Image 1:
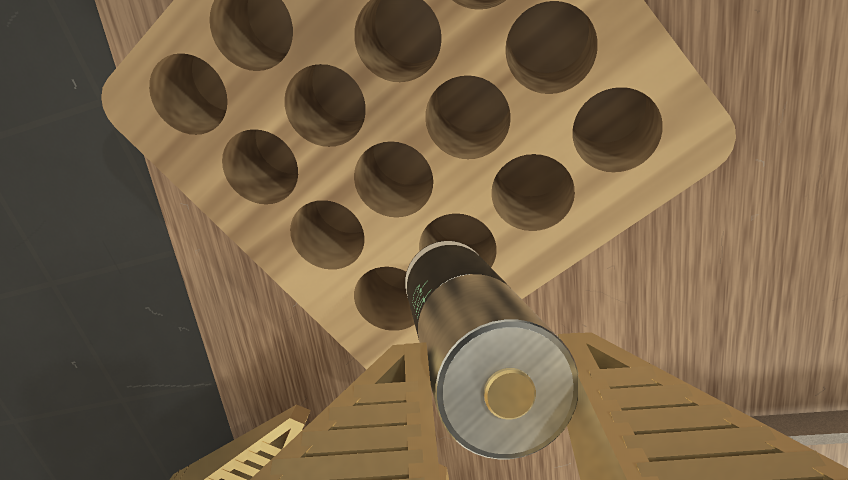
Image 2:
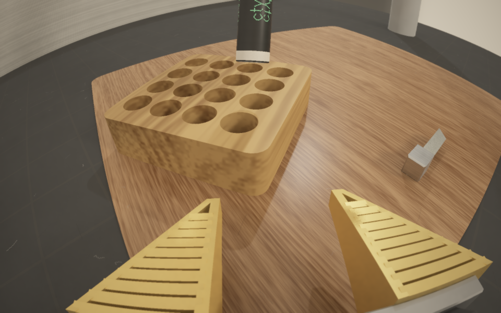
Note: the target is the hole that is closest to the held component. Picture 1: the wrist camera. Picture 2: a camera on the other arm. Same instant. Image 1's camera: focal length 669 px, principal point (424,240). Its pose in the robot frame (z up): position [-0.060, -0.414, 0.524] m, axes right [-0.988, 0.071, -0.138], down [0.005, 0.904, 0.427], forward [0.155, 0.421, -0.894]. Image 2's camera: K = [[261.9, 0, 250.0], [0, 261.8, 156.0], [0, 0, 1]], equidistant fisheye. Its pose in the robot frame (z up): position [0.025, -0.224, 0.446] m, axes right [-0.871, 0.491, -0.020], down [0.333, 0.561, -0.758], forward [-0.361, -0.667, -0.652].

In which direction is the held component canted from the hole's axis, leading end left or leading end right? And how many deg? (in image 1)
Left, 9 deg
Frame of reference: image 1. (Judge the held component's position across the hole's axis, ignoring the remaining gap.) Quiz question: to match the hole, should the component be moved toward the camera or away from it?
Away from it
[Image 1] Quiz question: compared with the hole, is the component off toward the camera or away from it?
Toward it
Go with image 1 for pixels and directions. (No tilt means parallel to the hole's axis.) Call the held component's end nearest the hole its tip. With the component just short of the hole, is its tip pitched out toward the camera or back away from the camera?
Back away from the camera
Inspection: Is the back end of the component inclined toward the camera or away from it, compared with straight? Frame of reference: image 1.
The back end is inclined 19° toward the camera.
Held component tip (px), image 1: (446,281)
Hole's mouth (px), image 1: (457,249)
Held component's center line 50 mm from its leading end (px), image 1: (487,353)
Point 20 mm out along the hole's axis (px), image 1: (449,288)
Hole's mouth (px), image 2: (256,101)
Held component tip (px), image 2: (252,62)
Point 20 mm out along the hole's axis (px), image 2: (255,69)
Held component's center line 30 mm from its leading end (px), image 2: (255,9)
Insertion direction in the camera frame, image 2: [0.02, 0.76, 0.65]
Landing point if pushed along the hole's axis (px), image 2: (253,98)
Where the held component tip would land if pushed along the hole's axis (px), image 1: (456,237)
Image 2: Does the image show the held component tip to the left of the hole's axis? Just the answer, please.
Yes
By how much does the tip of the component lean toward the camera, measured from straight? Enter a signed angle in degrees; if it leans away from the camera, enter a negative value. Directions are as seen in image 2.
21°
